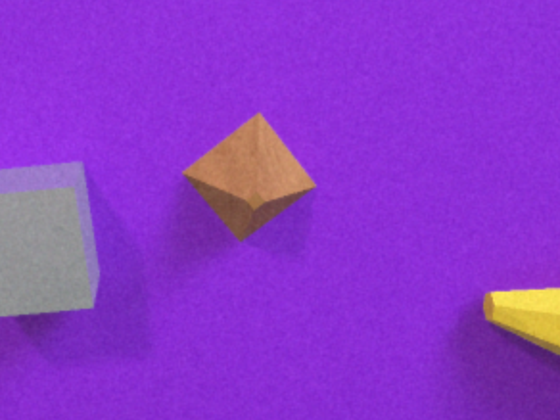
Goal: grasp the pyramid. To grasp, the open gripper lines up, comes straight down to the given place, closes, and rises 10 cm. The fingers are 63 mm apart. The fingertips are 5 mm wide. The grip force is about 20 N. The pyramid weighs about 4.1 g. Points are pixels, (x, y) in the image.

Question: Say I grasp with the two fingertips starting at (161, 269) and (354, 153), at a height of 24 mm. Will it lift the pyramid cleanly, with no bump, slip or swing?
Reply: No
